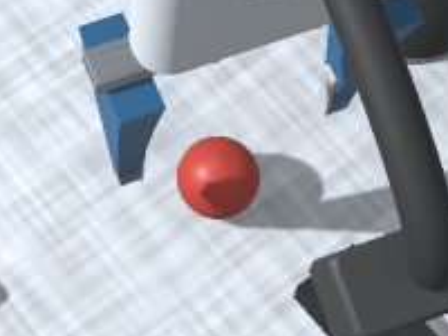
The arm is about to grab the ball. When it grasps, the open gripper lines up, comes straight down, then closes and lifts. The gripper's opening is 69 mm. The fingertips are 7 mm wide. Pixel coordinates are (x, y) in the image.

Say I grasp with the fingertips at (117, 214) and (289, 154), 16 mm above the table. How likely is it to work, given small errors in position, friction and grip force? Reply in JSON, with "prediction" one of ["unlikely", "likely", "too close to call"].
{"prediction": "likely"}
